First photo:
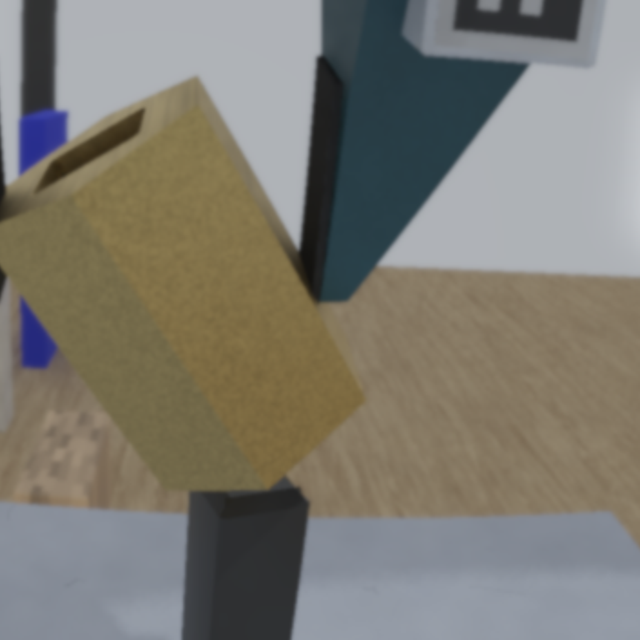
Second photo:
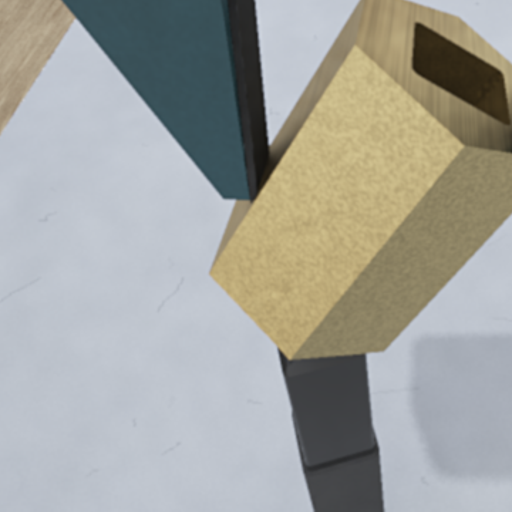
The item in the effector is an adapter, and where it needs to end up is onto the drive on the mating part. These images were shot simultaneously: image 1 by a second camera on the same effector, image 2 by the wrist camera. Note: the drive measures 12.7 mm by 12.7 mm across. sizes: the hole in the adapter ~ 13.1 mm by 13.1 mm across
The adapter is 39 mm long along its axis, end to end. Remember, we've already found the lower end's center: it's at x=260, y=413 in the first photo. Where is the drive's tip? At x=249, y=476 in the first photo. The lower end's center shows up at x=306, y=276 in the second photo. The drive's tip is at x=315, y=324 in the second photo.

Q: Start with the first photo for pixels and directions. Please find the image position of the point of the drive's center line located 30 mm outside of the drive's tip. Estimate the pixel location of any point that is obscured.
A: x=265, y=253
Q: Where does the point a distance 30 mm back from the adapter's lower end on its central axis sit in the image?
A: x=134, y=217
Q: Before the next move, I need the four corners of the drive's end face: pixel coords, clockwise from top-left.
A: x=198, y=463, x=270, y=453, x=302, y=489, x=226, y=501
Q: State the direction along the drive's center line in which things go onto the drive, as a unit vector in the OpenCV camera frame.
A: [-0.02, 0.97, 0.25]
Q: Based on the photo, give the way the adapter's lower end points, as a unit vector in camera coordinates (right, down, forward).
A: [0.51, 0.79, 0.33]
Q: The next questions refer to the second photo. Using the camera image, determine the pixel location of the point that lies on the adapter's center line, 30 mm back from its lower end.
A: x=418, y=127
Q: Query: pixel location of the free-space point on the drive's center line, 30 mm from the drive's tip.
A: x=292, y=189
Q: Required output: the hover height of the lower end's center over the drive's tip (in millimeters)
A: 10 mm
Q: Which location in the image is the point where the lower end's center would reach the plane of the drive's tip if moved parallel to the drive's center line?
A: x=313, y=314
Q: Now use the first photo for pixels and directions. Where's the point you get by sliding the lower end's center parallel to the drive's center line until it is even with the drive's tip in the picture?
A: x=254, y=482
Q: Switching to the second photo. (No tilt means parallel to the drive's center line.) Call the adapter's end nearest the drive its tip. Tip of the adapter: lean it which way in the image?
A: Right
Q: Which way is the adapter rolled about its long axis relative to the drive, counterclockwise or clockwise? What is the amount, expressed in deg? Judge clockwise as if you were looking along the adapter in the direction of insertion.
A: Clockwise, 22 degrees
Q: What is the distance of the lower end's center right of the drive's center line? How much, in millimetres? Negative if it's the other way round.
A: 0
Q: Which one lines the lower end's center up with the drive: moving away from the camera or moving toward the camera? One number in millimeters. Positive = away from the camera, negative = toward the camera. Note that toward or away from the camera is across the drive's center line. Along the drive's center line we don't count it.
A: -2
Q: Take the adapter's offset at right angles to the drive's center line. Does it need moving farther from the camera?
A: No.
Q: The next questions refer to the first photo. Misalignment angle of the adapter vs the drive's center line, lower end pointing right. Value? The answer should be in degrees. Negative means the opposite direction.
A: 31
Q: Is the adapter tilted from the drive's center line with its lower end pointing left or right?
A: Right
